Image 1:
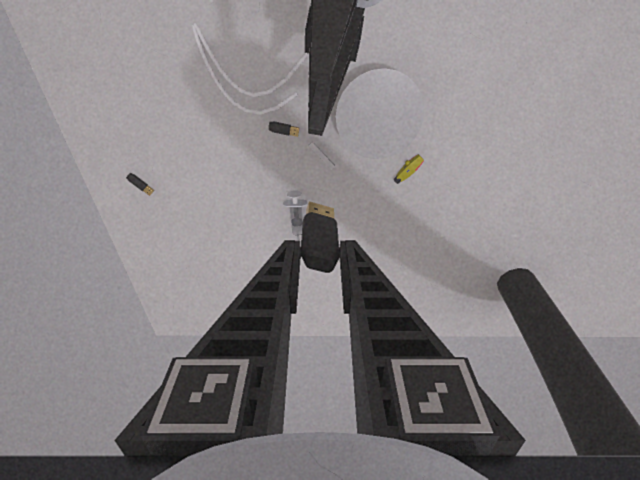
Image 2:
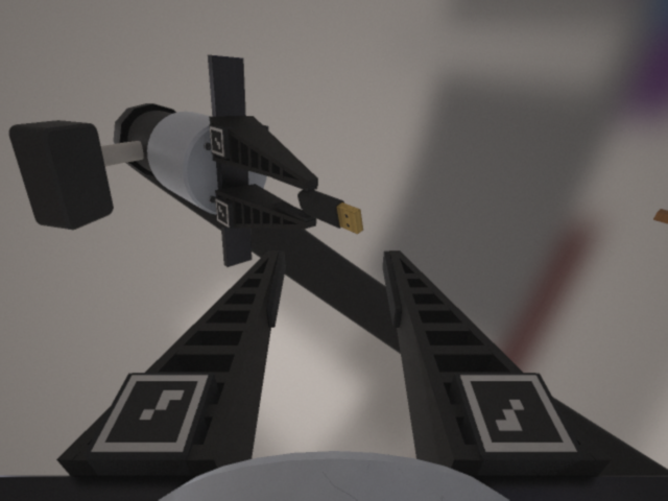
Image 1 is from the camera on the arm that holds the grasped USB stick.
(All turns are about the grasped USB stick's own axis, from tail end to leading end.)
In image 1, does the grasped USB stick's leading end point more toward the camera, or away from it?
away

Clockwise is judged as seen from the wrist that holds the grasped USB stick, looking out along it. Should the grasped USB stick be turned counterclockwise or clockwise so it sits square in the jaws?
counterclockwise
